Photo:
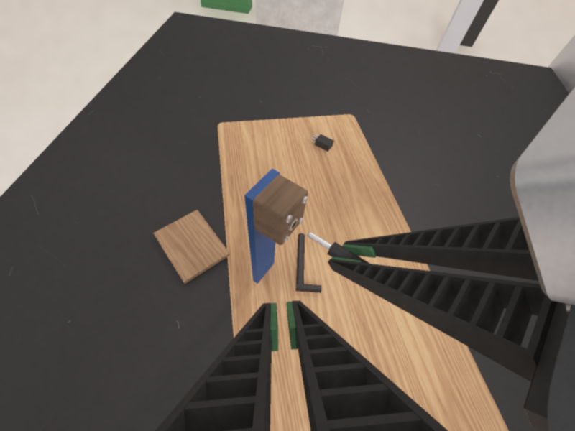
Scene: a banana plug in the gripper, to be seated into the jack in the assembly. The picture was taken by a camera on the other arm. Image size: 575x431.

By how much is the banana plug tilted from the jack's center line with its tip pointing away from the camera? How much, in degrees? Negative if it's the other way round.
0

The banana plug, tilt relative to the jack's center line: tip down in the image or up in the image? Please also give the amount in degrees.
0 degrees

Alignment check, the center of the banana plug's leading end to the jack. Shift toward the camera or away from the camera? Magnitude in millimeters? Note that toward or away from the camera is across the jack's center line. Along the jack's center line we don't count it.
Can't tell exactly from this view: probably between 8.0 mm toward and 4.0 mm away. I'd look again from closer, or from another side.

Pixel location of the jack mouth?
(294, 224)

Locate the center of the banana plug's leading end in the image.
(308, 233)

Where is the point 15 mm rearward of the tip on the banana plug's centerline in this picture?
(327, 245)

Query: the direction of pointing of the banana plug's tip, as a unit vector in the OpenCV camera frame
[-0.82, -0.50, 0.28]

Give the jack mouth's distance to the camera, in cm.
19.6 cm

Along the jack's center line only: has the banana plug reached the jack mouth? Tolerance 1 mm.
no

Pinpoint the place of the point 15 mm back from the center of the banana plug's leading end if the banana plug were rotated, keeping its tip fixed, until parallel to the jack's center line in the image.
(327, 245)

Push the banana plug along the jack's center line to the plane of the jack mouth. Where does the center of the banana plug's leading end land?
(294, 224)
